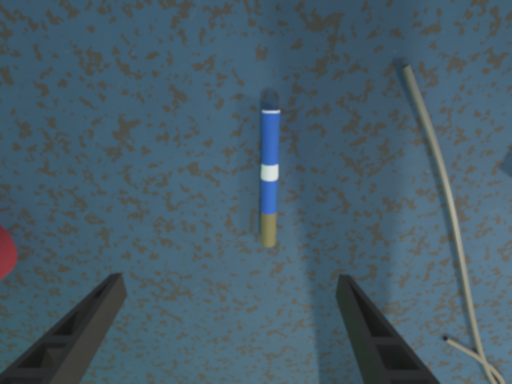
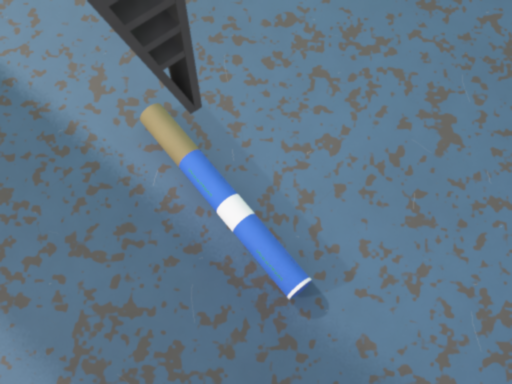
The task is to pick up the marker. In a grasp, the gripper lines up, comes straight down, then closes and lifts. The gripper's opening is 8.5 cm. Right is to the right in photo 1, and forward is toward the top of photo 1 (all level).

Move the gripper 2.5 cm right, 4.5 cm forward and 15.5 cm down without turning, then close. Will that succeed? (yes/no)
no
